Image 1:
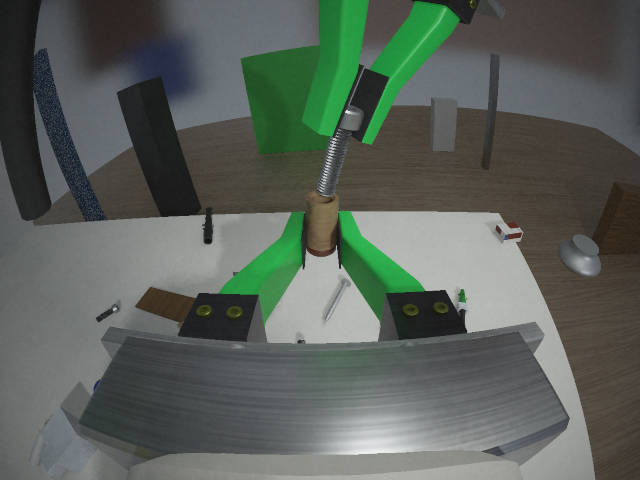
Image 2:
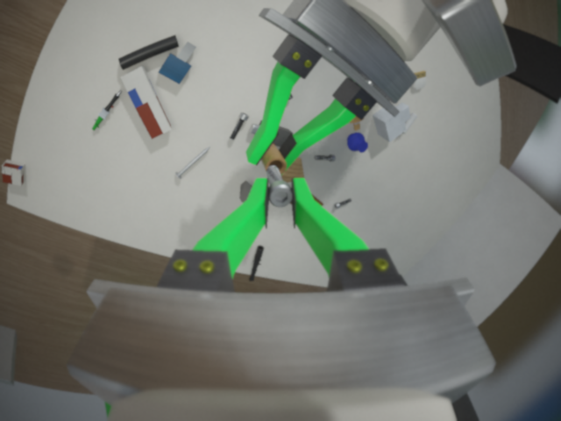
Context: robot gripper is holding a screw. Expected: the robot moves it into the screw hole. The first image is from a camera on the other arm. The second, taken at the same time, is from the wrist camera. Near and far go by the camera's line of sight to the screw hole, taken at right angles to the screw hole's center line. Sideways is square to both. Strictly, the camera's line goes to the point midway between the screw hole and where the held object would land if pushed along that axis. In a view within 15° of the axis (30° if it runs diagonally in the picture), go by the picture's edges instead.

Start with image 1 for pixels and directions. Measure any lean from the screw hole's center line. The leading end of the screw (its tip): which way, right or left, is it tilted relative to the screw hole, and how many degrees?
Left, 12°

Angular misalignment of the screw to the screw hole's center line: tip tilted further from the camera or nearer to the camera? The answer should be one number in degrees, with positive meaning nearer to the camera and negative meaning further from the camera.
-5

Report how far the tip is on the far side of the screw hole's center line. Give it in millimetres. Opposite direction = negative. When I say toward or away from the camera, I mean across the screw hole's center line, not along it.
3.1

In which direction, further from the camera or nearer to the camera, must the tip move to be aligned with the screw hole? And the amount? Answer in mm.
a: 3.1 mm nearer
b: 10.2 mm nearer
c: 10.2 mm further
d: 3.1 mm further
a
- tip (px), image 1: [325, 192]
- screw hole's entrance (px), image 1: [322, 197]
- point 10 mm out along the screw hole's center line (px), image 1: [322, 175]
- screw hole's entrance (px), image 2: [276, 167]
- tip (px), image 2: [272, 171]
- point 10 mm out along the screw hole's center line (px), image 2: [280, 175]
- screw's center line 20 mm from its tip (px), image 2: [276, 183]
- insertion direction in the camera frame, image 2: [-0.28, -0.62, 0.74]
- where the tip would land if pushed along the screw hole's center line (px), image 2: [272, 170]
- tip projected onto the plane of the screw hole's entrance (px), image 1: [325, 194]
